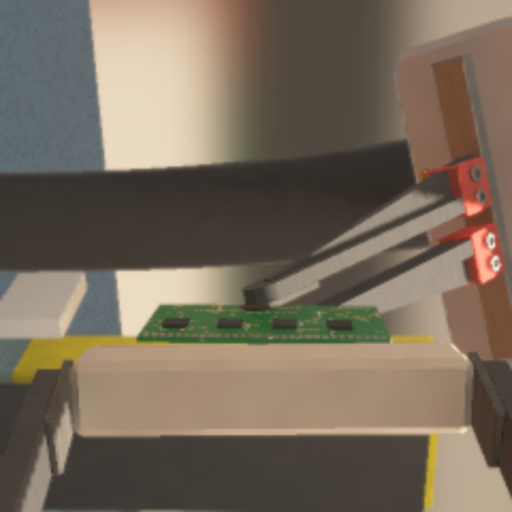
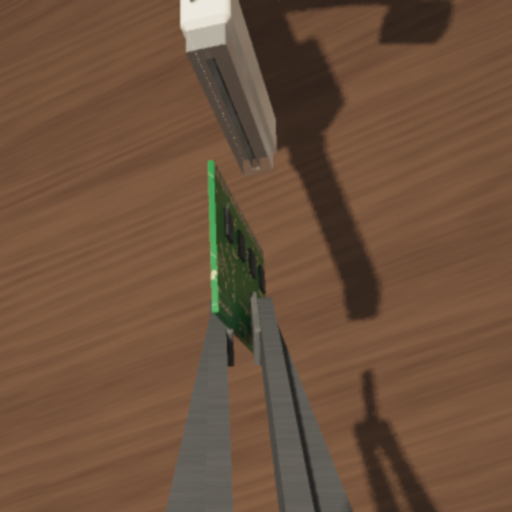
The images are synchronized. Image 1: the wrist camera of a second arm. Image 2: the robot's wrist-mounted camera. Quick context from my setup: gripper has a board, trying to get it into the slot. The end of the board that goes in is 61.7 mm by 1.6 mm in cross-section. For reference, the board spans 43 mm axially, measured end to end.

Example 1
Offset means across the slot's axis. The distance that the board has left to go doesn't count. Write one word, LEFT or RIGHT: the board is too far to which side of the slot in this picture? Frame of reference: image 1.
LEFT
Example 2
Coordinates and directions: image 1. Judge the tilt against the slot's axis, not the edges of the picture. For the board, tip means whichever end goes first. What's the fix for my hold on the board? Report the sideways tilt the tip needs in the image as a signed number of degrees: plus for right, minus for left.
2°
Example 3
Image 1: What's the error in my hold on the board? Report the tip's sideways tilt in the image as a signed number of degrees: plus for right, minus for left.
-2°
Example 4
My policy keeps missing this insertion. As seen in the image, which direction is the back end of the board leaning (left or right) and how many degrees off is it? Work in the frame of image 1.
Right, 2 degrees
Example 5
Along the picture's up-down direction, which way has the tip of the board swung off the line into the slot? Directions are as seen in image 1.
Downward
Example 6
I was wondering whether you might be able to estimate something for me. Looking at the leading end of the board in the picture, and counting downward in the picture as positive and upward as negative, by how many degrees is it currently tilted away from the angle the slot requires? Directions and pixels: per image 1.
+2°
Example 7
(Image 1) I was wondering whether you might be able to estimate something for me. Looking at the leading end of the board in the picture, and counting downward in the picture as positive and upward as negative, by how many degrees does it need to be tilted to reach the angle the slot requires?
-2°
